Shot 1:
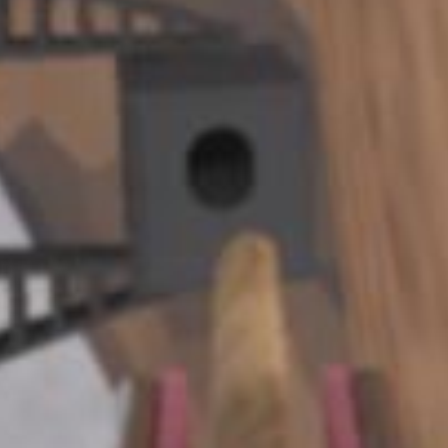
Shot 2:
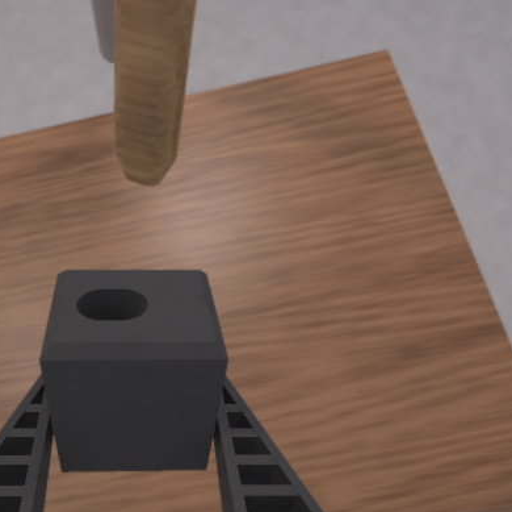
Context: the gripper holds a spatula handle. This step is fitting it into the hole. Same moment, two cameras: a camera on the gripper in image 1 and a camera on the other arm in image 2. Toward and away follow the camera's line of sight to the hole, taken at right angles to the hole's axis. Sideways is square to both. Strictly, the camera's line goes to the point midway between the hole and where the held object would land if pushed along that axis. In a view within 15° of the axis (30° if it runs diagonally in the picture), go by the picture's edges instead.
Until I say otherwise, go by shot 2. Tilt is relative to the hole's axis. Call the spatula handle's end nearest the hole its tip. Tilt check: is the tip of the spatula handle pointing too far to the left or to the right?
left
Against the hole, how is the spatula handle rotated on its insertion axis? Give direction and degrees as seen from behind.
Clockwise 28°
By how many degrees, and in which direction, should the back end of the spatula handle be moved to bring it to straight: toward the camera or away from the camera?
8°, away from the camera
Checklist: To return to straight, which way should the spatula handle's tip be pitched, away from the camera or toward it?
The tip should be pitched 8° toward the camera.
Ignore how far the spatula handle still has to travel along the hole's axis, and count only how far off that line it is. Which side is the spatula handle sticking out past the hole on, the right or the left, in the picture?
right
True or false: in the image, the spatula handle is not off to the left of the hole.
True
